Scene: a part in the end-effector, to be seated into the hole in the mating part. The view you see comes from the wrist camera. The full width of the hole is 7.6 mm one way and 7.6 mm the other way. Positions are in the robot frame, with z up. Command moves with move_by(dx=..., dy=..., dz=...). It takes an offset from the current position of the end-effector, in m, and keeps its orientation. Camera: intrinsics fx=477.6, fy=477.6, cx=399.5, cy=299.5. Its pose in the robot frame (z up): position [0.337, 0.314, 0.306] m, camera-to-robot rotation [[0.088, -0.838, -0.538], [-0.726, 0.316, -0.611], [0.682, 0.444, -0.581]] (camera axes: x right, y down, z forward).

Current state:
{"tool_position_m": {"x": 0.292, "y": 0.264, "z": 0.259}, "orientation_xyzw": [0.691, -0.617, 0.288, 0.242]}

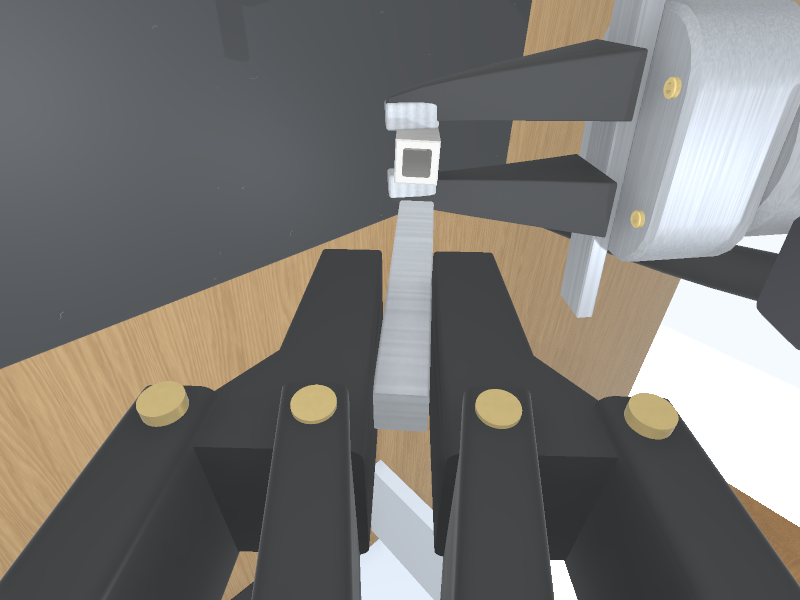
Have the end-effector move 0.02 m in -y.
move_by(dx=0.000, dy=-0.020, dz=0.000)
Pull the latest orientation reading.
[0.691, -0.617, 0.288, 0.242]
